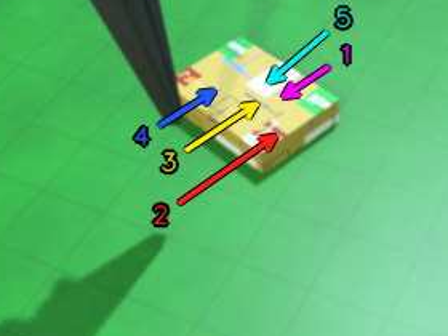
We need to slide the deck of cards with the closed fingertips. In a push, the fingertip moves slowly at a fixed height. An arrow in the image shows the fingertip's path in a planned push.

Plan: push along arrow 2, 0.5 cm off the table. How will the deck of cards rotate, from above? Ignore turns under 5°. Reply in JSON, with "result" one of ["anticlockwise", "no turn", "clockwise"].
{"result": "anticlockwise"}
